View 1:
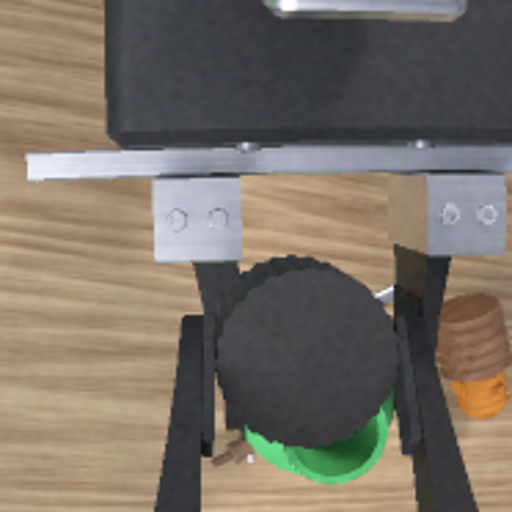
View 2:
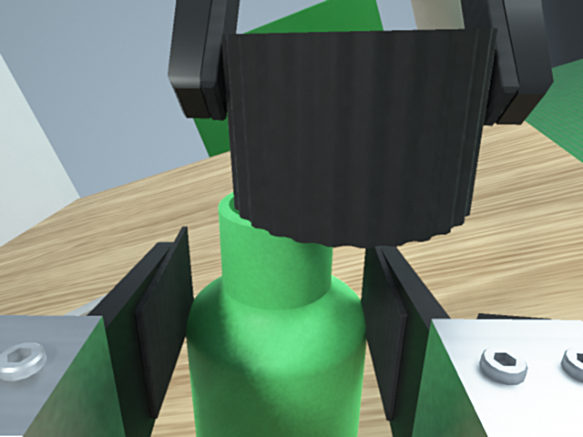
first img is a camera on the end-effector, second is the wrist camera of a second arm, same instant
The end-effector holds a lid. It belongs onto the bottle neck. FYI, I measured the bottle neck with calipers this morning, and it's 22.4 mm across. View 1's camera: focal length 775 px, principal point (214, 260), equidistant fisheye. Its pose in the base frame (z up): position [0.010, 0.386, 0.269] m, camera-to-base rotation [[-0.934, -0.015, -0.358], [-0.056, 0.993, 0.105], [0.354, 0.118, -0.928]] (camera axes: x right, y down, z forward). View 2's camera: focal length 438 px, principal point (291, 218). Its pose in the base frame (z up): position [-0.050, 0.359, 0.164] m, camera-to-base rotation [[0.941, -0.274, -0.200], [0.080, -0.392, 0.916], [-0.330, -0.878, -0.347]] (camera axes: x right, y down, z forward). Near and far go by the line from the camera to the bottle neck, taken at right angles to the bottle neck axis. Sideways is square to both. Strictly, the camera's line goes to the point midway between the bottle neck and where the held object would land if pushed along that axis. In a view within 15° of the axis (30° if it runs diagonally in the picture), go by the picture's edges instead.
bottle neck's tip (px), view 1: (335, 435)
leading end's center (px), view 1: (291, 335)
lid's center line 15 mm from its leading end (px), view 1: (304, 353)
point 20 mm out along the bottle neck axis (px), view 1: (353, 470)
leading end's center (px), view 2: (348, 197)
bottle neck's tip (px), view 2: (277, 202)
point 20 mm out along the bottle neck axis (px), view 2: (276, 94)
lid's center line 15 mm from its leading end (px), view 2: (352, 78)
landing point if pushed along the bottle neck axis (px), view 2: (344, 263)
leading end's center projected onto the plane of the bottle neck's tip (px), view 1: (285, 324)

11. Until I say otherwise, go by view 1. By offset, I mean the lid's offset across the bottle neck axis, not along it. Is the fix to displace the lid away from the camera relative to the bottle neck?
Yes

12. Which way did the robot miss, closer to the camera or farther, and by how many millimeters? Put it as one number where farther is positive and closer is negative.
-25.8 mm

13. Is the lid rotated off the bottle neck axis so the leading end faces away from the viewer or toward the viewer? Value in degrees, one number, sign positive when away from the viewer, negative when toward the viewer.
-1
